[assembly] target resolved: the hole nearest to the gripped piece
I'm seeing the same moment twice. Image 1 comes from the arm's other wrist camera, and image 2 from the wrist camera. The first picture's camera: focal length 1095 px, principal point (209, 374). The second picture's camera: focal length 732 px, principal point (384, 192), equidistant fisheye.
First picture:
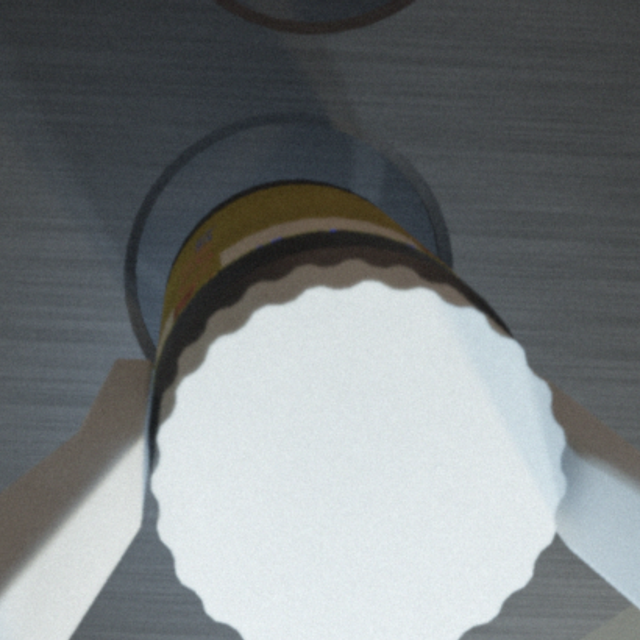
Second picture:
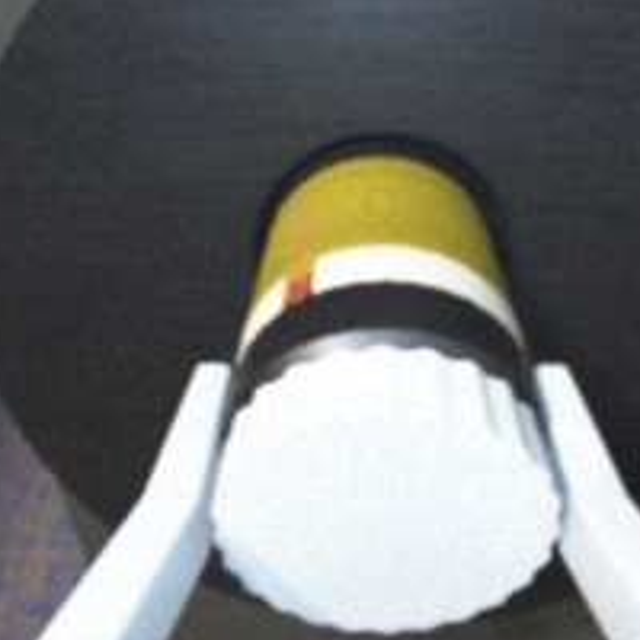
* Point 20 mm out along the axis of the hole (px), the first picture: (298, 306)

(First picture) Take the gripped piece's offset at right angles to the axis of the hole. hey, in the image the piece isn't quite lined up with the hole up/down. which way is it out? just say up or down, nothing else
down

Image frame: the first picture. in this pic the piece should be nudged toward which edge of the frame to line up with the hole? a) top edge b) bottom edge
a
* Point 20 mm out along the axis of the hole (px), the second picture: (384, 305)
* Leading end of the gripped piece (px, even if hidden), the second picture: (378, 238)

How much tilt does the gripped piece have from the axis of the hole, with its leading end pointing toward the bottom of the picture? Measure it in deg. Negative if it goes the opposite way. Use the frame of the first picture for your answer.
0.0

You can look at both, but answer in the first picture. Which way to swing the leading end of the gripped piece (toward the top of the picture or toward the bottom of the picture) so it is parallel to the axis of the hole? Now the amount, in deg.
0.0°
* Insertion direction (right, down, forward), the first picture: [-0.01, -0.28, 0.96]
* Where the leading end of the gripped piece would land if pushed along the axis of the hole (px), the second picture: (378, 238)
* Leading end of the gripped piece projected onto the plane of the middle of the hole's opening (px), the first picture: (292, 307)
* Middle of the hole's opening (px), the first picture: (288, 280)
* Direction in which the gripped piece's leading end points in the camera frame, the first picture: [-0.01, -0.28, 0.96]
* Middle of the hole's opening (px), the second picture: (383, 257)
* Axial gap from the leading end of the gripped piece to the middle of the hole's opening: 0.2 mm
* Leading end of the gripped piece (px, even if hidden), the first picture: (292, 307)
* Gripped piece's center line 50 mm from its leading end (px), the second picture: (382, 380)
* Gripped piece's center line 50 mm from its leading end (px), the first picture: (324, 391)

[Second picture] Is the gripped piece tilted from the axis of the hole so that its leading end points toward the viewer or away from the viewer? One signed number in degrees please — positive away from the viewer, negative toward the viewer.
0.0

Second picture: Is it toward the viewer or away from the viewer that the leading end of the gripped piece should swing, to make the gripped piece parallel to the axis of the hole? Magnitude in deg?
0.0°
